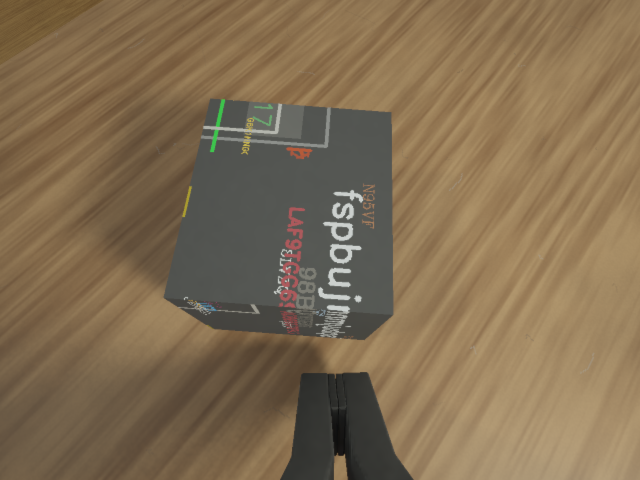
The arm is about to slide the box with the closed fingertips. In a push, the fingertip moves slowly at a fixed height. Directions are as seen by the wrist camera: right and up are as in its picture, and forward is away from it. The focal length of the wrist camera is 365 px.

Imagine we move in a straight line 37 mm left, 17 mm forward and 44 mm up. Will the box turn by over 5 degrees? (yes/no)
yes
